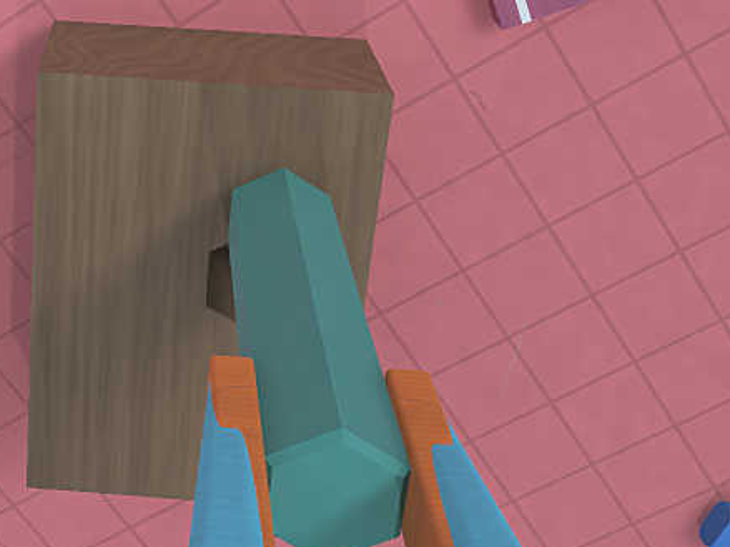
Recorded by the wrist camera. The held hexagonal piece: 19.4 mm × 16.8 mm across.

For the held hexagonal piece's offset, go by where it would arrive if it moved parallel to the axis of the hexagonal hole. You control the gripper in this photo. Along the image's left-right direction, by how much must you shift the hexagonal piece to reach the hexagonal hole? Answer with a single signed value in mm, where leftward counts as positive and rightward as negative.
+5 mm
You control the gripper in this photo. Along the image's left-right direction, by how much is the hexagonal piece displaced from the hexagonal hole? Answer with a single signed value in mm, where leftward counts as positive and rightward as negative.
-5 mm
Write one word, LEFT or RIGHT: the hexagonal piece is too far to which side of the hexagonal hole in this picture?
RIGHT
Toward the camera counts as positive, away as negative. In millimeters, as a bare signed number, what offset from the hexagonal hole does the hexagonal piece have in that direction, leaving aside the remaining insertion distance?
14
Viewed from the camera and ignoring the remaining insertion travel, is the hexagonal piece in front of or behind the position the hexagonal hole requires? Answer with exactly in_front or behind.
in_front
